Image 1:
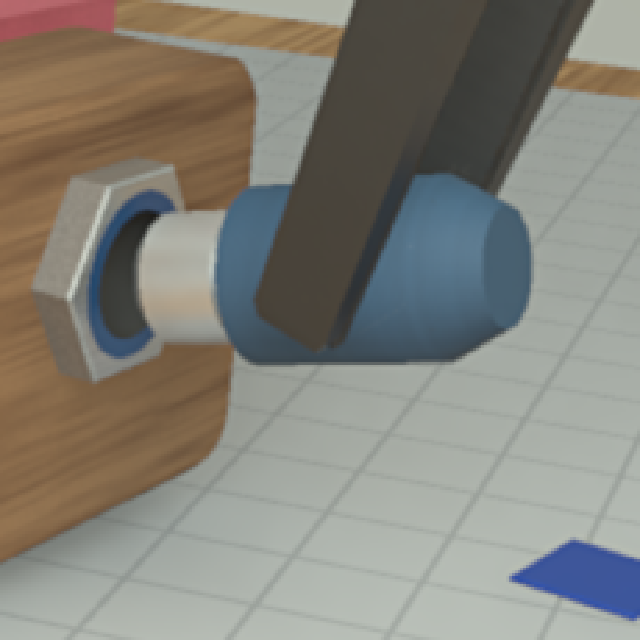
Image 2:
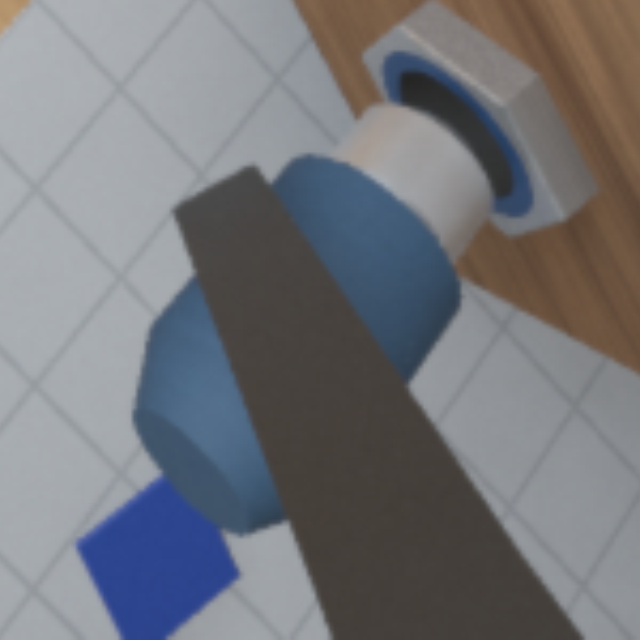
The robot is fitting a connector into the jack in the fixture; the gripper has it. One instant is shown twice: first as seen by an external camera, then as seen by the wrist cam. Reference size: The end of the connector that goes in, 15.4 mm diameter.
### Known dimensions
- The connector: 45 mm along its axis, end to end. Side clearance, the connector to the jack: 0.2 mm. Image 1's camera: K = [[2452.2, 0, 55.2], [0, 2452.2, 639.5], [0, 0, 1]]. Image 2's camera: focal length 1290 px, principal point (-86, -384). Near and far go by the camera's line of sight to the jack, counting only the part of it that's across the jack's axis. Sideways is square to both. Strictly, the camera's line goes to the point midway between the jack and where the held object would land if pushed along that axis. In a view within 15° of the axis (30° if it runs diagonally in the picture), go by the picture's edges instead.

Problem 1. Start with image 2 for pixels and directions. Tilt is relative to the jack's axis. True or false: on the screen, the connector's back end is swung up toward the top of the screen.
False

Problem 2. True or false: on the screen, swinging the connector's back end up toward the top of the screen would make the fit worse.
False

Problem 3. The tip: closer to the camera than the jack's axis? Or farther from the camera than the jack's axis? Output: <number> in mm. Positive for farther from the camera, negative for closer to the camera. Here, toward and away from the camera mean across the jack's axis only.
0.0

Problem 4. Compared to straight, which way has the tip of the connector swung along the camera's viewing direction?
Away from the camera

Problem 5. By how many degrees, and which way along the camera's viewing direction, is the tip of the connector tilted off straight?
10° away from the camera

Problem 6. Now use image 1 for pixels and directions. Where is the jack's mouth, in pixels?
(136, 274)

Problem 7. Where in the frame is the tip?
(157, 279)

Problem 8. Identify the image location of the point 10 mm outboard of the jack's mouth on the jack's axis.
(206, 293)

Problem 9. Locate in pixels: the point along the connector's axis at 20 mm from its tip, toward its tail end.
(306, 274)

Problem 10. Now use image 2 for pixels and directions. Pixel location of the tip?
(435, 148)

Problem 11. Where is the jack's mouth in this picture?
(453, 132)

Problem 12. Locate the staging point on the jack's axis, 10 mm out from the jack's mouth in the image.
(389, 185)

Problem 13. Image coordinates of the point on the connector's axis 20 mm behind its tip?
(336, 278)

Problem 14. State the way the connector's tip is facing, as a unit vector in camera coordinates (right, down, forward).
[0.72, -0.45, 0.52]

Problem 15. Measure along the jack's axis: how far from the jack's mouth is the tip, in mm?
3.0 mm

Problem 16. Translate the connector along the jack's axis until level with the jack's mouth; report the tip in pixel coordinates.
(454, 133)

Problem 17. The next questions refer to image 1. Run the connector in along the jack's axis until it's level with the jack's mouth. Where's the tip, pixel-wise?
(136, 274)

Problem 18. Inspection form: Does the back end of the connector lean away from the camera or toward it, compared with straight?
The back end leans 2° toward the camera.

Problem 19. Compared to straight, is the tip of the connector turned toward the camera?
No
